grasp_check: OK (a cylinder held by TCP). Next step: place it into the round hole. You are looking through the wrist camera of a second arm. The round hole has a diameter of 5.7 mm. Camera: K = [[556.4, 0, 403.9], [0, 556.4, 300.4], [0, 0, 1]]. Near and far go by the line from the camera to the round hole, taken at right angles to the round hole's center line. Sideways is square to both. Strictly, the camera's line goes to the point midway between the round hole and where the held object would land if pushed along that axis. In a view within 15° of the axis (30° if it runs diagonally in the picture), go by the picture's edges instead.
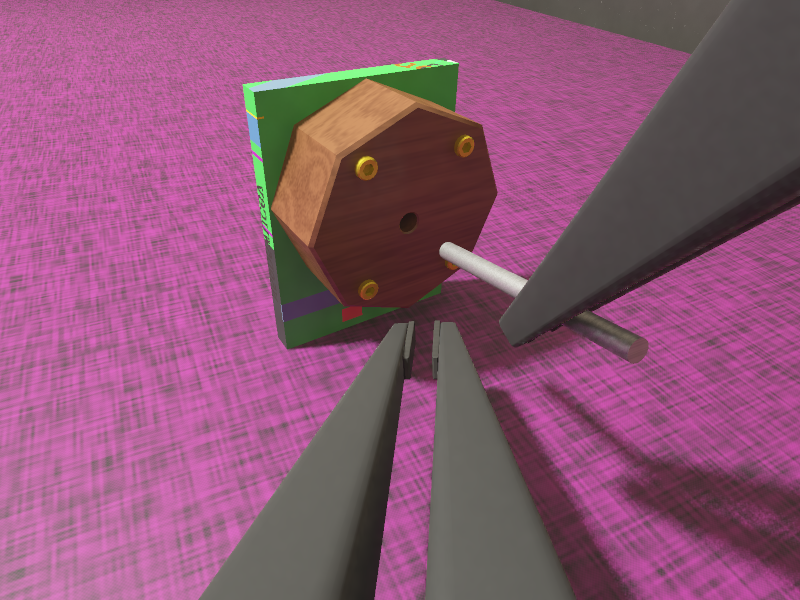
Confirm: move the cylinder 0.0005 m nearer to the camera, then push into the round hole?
Not yet. Tilt the cylinder's tail end 5° toward the bottom of the picture and 14° further from the camera, pivoting on its leading end. Then make that move, and push it straight in.
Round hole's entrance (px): (409, 223)
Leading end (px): (447, 250)
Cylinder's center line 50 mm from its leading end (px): (587, 324)
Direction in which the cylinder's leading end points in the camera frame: [-0.44, -0.34, 0.83]
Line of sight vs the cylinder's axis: 34°
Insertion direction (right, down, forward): [-0.55, -0.50, 0.67]
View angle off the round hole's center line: 43°
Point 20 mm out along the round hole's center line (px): (453, 256)
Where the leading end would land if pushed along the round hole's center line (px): (410, 223)
